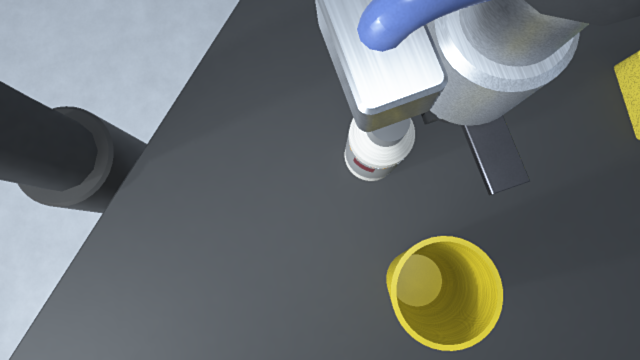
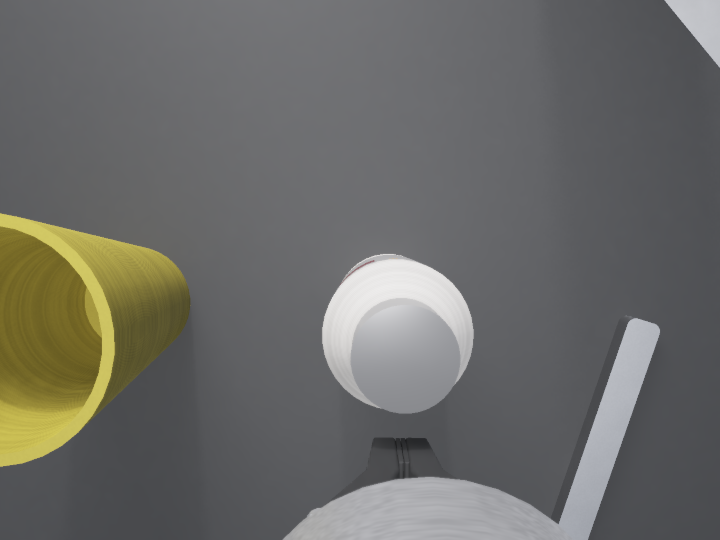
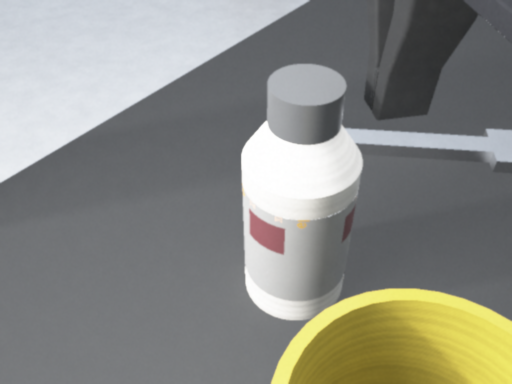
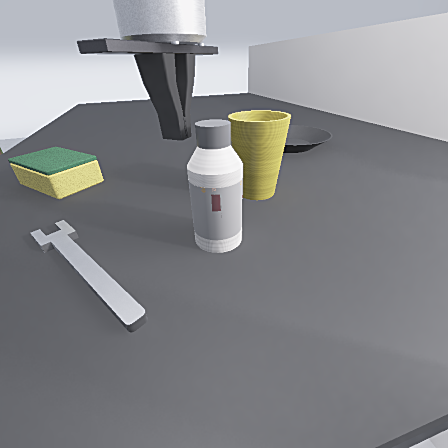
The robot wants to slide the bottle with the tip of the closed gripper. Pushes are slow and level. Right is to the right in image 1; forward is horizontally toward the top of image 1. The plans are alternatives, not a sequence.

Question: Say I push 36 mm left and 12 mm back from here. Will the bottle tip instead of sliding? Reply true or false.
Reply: true

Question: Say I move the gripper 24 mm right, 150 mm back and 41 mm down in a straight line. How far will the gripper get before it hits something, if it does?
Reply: About 78 mm

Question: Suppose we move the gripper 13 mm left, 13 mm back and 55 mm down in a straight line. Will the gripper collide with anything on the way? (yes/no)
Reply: yes

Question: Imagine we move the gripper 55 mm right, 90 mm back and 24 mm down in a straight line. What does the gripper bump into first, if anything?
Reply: Nothing

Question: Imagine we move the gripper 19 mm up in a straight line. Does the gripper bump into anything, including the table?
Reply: No

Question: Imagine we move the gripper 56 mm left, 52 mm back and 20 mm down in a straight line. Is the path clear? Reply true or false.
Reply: false
